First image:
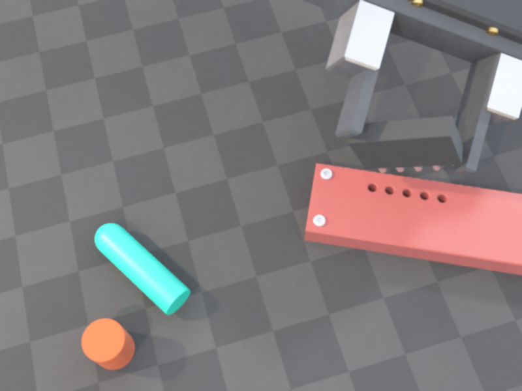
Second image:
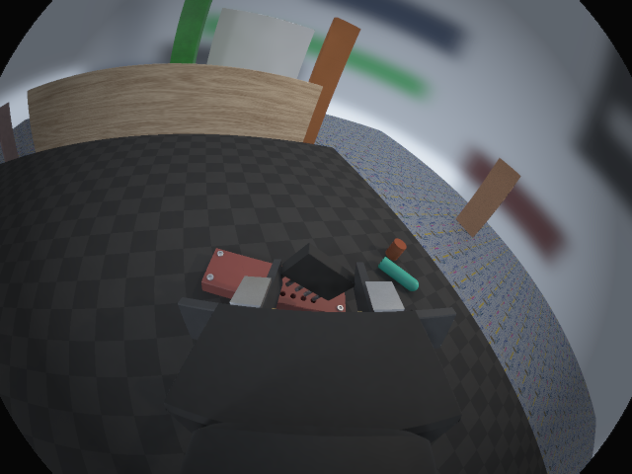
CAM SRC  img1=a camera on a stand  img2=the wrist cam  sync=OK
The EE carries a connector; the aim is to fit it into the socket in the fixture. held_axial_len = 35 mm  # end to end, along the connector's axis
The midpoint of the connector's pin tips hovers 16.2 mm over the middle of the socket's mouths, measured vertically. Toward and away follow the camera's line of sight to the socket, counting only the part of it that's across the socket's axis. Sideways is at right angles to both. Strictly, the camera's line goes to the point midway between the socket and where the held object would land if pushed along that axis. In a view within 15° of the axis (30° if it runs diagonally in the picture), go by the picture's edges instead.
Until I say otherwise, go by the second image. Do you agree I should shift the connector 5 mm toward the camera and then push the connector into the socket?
Not yet. That move goes the wrong way. Tilt the connector's top 23.1° left and 10.3° toward the camera, pivoting on its leading end. Shift the connector 5 mm away from the camera. Then slide it straight in.
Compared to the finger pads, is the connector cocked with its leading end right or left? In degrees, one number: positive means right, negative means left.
-43.2
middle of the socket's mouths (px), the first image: (407, 192)
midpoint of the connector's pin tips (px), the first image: (418, 168)
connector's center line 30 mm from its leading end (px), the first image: (401, 135)
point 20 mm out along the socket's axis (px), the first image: (416, 173)
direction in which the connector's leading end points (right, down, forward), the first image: [0.44, 0.40, 0.80]
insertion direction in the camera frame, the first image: [0.02, 0.41, 0.91]
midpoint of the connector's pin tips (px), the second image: (296, 289)
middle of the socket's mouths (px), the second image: (293, 296)
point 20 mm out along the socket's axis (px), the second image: (300, 281)
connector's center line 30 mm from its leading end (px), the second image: (328, 269)
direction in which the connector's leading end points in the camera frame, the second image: [-0.70, 0.54, 0.47]
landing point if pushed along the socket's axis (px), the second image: (290, 300)
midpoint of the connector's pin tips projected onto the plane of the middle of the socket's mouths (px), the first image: (411, 183)
